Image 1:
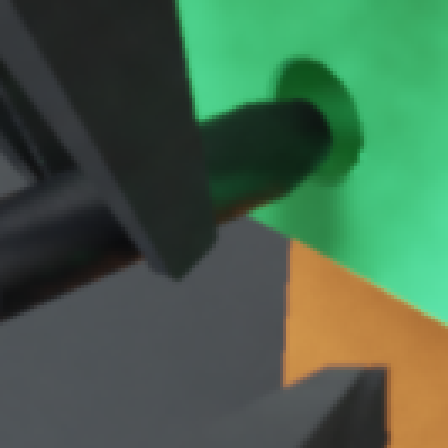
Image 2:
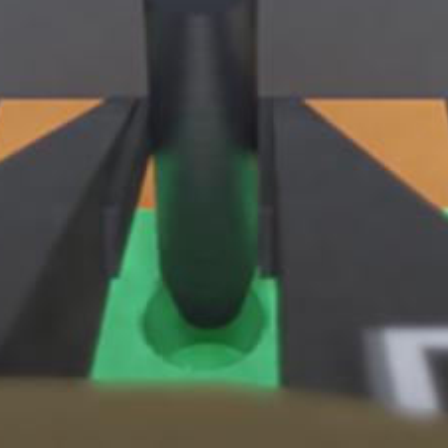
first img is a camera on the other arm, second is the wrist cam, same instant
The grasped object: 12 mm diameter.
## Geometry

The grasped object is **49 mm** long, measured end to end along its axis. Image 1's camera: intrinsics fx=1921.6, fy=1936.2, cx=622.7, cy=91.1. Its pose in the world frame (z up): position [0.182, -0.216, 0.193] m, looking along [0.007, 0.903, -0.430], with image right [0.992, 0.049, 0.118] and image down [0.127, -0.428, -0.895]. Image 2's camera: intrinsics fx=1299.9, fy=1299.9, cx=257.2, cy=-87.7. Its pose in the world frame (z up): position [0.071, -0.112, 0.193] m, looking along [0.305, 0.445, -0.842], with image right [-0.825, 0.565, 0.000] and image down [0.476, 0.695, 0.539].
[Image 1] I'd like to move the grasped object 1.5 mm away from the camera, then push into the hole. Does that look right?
Not yet. That move goes the wrong way. Move the grasped object 1.5 mm toward the camera. Then slide it straight in.
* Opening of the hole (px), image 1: (313, 121)
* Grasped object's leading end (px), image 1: (308, 132)
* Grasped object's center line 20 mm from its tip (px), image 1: (179, 185)
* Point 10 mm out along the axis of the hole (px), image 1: (251, 147)
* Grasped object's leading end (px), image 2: (209, 302)
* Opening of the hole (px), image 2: (203, 313)
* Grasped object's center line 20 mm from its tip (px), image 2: (206, 183)
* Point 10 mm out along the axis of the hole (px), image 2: (201, 256)
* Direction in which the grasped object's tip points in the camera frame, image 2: [0.00, 0.84, 0.54]
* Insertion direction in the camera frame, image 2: [0.00, 0.84, 0.54]
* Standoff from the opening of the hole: 0.2 mm
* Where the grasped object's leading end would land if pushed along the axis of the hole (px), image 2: (209, 303)
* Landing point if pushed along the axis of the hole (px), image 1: (309, 131)
